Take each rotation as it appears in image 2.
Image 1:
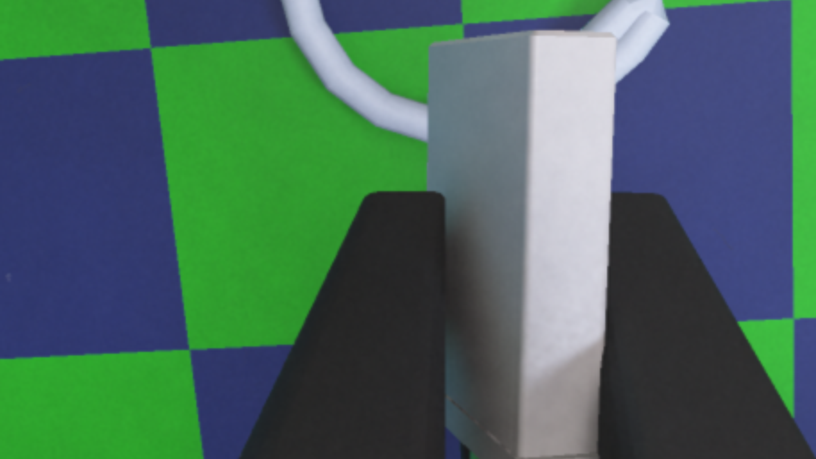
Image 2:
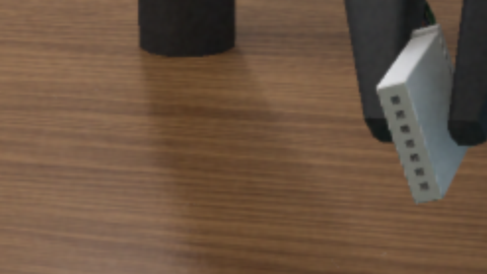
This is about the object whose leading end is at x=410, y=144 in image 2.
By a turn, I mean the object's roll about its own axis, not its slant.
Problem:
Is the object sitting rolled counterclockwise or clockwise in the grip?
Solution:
Counterclockwise
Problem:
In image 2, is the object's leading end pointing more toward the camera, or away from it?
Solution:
Toward
